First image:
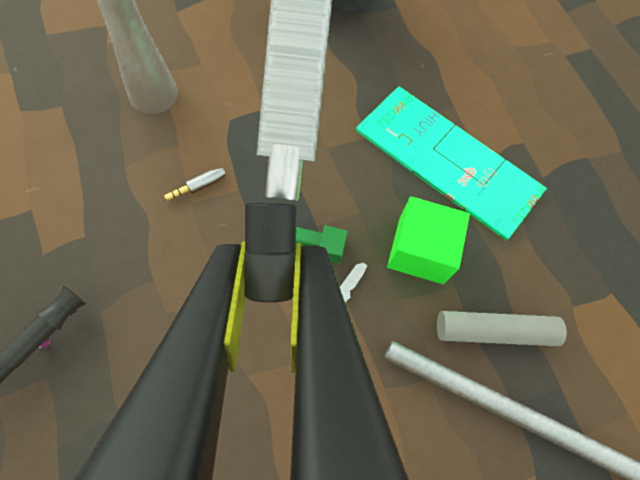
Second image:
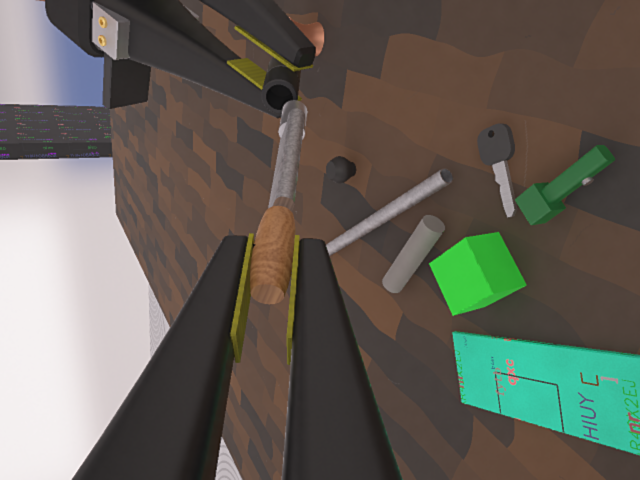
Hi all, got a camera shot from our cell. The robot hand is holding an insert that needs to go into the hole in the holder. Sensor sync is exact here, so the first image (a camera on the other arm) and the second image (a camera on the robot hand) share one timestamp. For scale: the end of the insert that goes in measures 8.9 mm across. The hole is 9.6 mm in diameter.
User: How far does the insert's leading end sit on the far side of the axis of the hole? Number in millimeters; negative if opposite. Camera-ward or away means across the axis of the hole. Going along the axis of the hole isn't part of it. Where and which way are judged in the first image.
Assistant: +6

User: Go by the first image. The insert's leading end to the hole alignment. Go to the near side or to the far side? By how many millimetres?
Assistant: Near side, 6 mm

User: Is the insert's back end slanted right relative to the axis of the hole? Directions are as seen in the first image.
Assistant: Yes

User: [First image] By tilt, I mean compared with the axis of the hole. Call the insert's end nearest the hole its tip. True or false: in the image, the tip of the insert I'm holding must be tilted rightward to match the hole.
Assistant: True
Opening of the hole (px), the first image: (271, 203)
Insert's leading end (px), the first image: (281, 198)
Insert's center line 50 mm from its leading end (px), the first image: (301, 3)
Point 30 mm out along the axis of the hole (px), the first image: (272, 81)
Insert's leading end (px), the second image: (295, 110)
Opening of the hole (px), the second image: (279, 97)
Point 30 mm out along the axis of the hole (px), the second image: (271, 142)
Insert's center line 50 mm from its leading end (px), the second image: (280, 206)
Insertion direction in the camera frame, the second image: [0.02, -0.68, 0.73]
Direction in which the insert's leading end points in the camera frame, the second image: [0.05, -0.74, 0.67]
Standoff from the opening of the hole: 1 mm
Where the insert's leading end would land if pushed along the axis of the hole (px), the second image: (295, 109)
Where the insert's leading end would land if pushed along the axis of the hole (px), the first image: (281, 203)

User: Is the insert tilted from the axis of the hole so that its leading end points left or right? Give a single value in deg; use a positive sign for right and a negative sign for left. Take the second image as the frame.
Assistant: +1
